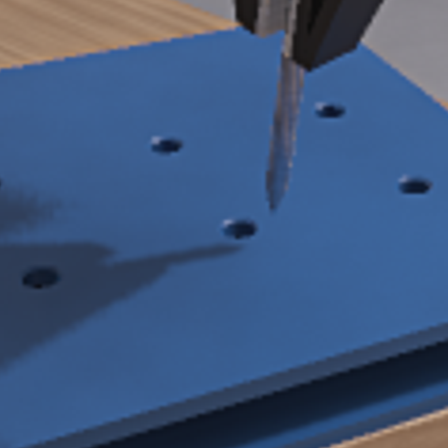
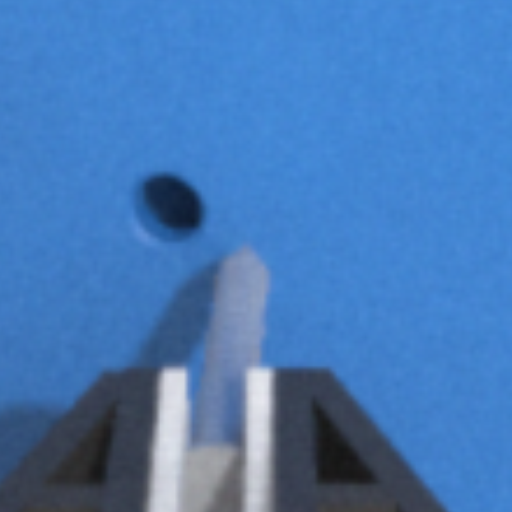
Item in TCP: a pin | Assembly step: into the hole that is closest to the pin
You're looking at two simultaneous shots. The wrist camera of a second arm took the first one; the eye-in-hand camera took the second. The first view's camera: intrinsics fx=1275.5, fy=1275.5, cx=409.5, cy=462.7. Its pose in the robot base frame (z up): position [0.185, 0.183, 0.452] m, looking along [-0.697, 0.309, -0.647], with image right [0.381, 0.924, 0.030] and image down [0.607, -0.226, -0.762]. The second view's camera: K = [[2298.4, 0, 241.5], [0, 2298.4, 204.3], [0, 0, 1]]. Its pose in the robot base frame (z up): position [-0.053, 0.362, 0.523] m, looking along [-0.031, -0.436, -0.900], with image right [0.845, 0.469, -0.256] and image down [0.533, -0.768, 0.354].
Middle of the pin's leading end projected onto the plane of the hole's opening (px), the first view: (274, 244)
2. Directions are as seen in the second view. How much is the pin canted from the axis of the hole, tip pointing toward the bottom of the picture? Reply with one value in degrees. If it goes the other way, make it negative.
0
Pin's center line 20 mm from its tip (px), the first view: (283, 136)
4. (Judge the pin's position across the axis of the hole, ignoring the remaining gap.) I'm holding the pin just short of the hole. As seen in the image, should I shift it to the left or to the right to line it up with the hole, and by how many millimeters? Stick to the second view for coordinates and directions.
To the left, 11.1 mm
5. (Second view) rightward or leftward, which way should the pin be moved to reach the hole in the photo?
leftward
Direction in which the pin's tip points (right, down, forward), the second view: [0.05, -0.37, 0.93]
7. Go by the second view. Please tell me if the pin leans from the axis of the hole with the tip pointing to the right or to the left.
Left
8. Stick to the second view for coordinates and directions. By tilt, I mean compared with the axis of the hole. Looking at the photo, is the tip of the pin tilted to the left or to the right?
To the left.
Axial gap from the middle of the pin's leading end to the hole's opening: 8.0 mm
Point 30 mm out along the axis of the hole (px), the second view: (76, 322)
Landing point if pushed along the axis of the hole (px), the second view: (265, 220)
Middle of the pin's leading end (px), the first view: (272, 212)
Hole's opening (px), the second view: (165, 211)
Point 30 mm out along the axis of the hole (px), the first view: (230, 104)
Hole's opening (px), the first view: (238, 227)
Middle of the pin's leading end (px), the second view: (246, 248)
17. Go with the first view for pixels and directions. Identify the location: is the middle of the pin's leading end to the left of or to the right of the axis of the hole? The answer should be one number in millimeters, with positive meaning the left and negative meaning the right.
-7.8
